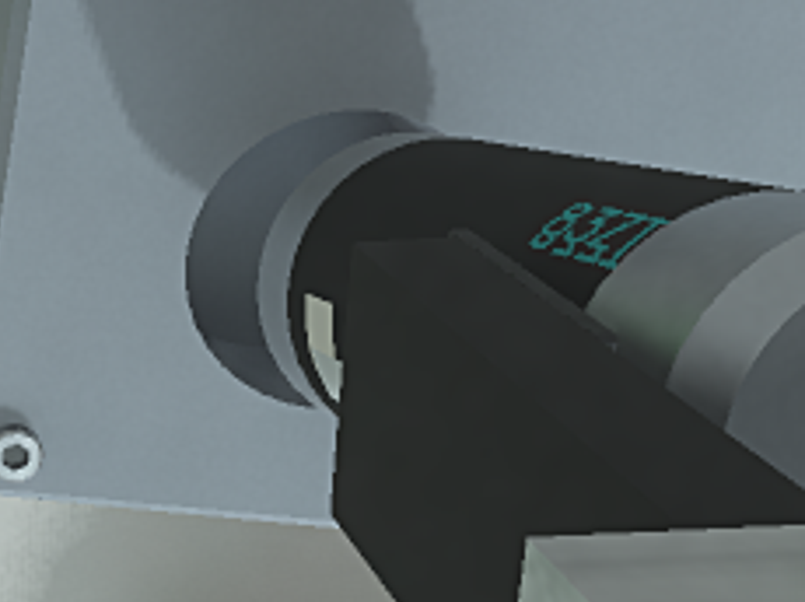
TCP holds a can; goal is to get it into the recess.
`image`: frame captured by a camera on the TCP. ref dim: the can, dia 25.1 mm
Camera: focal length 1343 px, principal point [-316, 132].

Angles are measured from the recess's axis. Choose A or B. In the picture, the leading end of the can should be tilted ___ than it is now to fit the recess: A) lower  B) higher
B

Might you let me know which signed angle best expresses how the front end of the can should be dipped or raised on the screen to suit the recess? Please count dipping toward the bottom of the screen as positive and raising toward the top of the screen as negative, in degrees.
-7°

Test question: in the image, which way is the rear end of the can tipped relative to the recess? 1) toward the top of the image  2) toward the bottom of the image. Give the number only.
1

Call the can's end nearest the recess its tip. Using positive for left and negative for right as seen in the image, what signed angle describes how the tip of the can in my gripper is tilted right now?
6°

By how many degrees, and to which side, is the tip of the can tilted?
6° to the left

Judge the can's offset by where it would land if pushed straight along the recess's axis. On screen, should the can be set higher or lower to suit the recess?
lower
